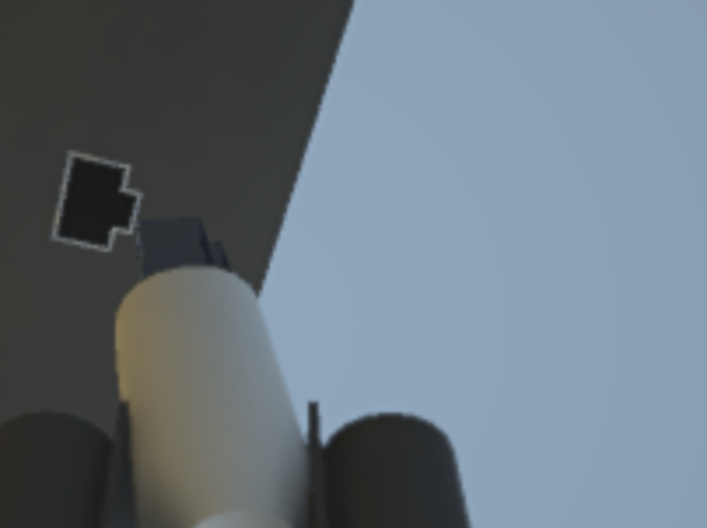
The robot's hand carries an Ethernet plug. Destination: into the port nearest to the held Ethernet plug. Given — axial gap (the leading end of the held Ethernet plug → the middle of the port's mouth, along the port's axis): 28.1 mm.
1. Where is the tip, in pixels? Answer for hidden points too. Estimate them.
[170, 264]

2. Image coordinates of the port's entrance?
[90, 202]

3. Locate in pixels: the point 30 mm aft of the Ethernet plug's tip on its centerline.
[211, 447]

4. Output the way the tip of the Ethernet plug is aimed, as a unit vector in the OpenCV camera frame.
[-0.16, -0.56, 0.81]

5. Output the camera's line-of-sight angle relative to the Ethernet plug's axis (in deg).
32 deg

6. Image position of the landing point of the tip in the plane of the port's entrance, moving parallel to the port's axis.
[181, 155]

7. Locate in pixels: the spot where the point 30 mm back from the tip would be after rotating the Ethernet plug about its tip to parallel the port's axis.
[153, 438]

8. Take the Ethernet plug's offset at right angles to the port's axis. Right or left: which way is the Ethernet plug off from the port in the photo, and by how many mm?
Right, 10.4 mm

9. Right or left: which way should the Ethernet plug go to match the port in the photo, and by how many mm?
Left, 10.4 mm

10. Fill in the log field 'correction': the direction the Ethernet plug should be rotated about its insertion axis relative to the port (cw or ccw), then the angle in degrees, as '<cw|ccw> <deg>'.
cw 15

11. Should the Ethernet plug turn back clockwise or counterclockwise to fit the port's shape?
clockwise

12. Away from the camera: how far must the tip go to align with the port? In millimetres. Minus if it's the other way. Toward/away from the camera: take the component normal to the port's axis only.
8.8

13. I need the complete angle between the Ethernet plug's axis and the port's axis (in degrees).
10 deg
